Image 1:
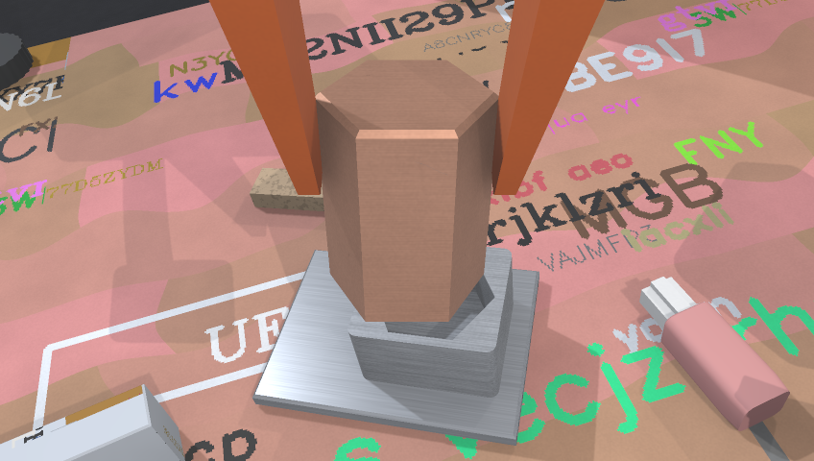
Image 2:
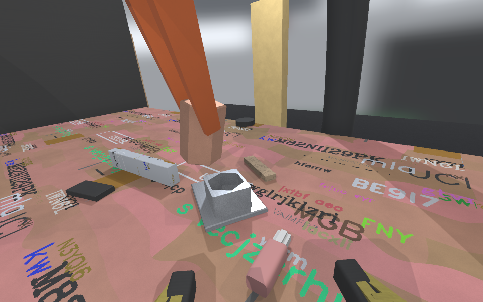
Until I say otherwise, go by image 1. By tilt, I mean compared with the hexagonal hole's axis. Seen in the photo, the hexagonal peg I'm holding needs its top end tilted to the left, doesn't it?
Yes
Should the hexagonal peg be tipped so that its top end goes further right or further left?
left
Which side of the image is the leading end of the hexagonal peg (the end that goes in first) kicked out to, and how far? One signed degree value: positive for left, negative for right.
9°
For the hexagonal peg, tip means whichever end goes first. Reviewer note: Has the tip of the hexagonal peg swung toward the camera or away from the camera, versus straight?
The tip has swung 8° toward the camera.
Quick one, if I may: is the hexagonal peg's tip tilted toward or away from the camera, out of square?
Toward
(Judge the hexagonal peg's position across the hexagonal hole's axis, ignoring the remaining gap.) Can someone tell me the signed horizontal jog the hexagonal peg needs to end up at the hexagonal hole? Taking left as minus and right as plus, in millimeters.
+6.1 mm
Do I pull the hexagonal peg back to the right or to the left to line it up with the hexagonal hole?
right
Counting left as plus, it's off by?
6.1 mm
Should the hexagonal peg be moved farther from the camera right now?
Yes
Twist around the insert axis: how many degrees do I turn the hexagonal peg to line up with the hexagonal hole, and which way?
14°, clockwise
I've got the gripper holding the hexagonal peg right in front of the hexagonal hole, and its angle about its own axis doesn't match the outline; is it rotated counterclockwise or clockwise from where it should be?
It's rotated 14° counterclockwise from where it should be.
